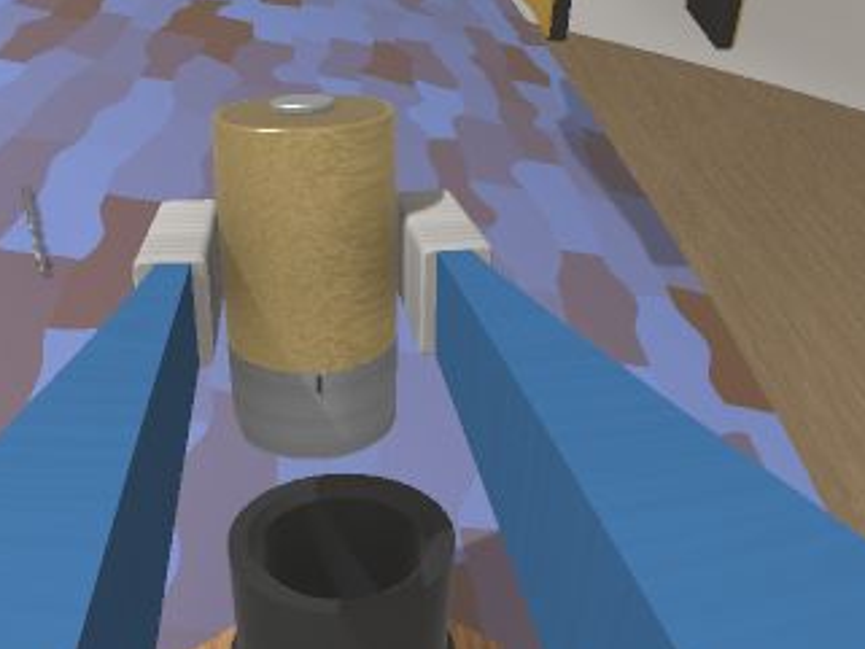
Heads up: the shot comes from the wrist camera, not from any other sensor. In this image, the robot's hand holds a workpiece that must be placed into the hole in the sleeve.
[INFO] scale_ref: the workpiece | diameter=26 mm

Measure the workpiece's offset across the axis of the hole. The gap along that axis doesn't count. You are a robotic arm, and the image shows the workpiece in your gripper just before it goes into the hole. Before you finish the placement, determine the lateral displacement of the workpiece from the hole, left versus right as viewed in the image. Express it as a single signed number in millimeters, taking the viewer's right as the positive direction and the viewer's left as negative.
-3.9 mm

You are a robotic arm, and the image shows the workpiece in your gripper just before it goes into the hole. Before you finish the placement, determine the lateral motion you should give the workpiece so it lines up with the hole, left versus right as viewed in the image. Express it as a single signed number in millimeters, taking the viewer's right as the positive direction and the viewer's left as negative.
+3.9 mm

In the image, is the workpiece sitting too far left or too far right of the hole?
Left

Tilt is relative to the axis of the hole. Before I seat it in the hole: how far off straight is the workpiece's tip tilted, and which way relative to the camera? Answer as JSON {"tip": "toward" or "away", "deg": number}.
{"tip": "away", "deg": 2}

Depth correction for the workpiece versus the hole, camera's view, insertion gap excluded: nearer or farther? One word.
nearer
